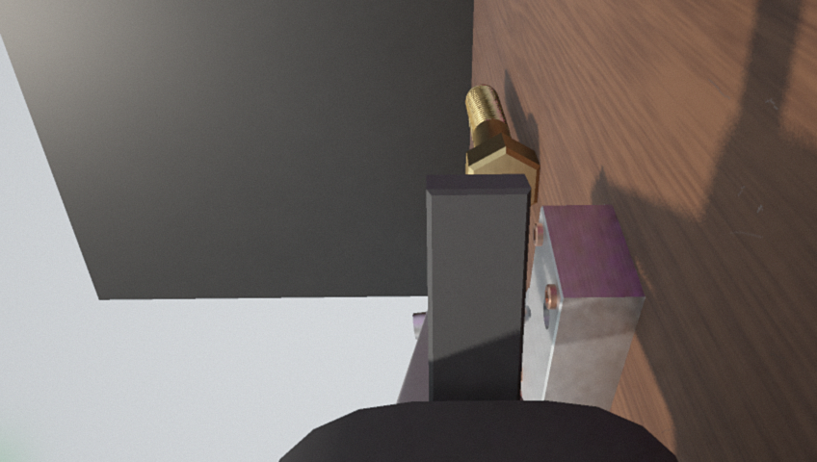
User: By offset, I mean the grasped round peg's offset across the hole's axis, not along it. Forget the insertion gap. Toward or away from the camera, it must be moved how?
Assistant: Away from the camera
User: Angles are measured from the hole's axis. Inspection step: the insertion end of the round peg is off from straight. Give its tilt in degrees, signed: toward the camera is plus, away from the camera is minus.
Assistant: 3.3°
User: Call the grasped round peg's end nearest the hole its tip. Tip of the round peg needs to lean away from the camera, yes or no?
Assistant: Yes
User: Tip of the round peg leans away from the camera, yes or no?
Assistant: No
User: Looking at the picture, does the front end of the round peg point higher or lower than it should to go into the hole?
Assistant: higher
